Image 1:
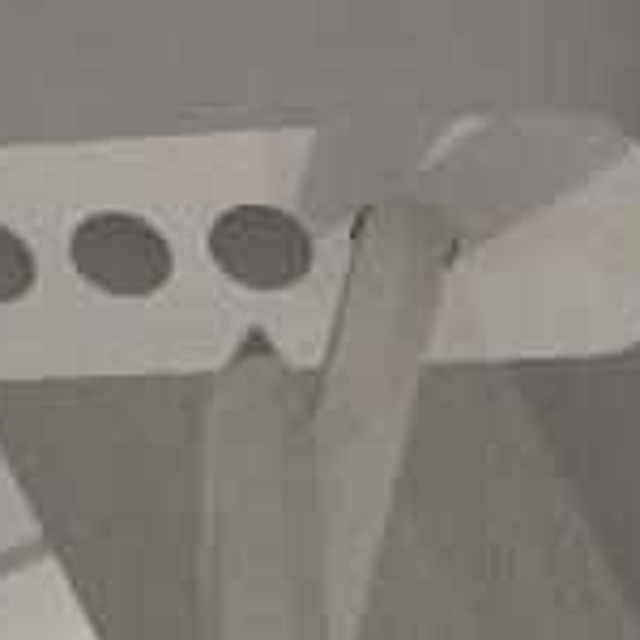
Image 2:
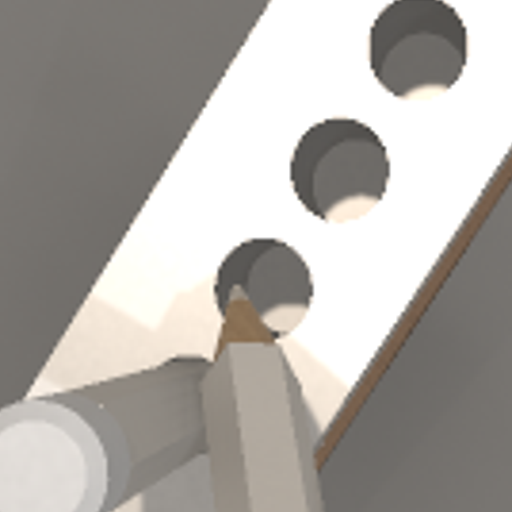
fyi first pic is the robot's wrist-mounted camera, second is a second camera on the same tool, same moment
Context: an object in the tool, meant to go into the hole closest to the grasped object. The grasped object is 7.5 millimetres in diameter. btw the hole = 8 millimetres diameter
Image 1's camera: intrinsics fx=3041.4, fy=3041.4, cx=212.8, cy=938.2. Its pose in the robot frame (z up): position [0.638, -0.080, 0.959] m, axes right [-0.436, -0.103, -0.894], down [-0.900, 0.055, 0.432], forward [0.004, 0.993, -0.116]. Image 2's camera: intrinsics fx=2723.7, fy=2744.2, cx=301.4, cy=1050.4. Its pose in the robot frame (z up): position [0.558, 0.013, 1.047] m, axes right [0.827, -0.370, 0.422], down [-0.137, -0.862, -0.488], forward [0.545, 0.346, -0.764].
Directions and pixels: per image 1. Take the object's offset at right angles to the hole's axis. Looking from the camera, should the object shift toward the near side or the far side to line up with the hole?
Near side

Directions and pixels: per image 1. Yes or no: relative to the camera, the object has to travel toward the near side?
Yes

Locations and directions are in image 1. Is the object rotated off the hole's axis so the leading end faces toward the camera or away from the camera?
Away

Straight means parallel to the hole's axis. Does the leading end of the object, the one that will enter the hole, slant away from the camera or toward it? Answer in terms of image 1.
away

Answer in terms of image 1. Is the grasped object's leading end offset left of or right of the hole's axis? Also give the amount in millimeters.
Right, 1.3 mm

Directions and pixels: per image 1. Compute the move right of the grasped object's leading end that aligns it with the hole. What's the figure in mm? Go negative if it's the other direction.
-1.3
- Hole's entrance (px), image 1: x=260, y=247
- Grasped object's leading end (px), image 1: x=255, y=328
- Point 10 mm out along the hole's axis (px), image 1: x=234, y=333
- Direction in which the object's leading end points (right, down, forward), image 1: [0.00, -0.49, 0.87]
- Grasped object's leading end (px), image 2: x=236, y=288
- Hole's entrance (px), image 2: x=263, y=289
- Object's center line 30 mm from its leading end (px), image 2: x=263, y=468
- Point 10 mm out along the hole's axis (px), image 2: x=254, y=289
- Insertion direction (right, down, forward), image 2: [0.06, -0.27, 0.96]
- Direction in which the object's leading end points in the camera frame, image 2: [-0.08, -0.63, 0.77]
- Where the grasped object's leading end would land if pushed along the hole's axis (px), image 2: x=244, y=288
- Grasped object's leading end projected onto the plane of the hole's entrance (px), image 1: x=274, y=261

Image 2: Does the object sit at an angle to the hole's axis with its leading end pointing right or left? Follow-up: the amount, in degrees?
Left, 8 degrees

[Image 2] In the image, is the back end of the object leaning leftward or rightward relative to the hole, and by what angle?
Rightward, 8°
